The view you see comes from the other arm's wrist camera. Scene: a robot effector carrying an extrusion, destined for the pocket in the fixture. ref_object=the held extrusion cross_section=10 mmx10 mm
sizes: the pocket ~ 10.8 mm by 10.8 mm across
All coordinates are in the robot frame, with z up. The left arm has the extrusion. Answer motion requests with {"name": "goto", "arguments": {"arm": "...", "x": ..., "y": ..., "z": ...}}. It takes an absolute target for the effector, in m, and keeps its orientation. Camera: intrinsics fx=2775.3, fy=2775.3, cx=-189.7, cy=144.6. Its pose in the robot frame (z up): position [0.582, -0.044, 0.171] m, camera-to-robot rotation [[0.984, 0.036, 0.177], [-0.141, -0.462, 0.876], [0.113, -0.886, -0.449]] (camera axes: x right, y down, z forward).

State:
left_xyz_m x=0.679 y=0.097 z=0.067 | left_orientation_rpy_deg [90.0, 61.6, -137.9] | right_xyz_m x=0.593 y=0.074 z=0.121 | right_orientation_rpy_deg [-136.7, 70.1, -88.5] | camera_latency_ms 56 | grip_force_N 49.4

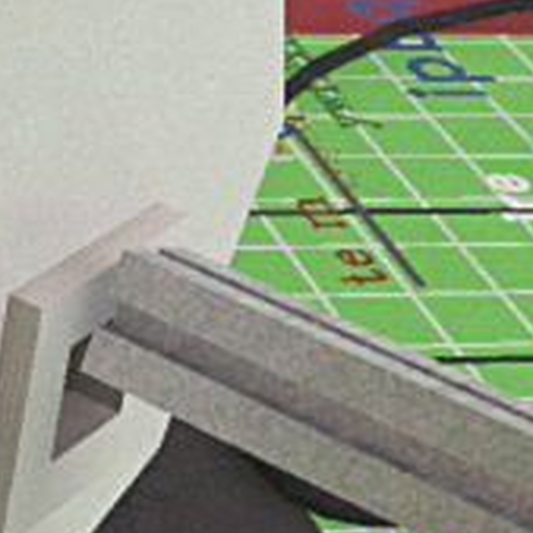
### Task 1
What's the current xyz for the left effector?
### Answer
x=0.679 y=0.097 z=0.067
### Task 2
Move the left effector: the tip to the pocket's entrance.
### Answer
{"name": "goto", "arguments": {"arm": "left", "x": 0.678, "y": 0.098, "z": 0.060}}
